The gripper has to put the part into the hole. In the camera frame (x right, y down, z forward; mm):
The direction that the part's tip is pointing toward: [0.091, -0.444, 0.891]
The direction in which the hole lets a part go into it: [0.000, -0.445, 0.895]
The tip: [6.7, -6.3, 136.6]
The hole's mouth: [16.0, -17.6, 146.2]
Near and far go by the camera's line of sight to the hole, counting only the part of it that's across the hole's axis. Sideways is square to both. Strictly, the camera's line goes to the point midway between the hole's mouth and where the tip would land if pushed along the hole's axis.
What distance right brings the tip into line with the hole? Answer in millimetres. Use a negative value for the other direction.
10.3

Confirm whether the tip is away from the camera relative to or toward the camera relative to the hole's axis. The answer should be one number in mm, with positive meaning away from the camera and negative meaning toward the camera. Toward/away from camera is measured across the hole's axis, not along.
3.7

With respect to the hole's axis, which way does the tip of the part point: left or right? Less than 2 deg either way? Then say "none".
right
